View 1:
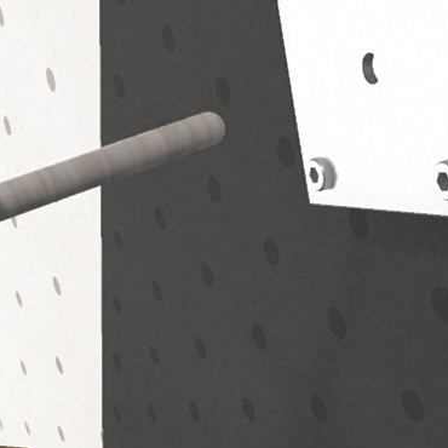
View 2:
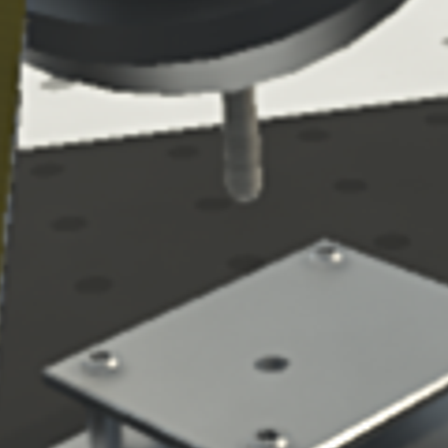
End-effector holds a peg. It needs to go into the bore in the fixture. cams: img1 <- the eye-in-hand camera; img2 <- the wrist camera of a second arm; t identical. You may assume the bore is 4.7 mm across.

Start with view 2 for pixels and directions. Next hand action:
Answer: Swing the peg's back end 6.3° away from the viewer, pivoting on its leading end. Move the peg 3 mm to the right and 1 mm away from the viewer. Then slide it straight in.
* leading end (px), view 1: [221, 124]
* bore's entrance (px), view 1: [371, 68]
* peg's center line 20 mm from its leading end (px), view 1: [91, 170]
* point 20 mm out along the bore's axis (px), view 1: [250, 95]
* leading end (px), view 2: [244, 198]
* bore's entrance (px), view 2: [271, 364]
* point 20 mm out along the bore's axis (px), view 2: [266, 226]
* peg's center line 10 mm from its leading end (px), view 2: [240, 129]
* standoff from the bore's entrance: 25 mm
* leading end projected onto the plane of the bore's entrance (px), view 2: [252, 370]
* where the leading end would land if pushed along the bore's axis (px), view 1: [371, 89]

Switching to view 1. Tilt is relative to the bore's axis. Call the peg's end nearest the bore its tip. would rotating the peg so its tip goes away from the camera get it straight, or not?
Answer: no

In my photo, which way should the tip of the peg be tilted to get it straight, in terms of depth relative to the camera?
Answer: Toward the camera
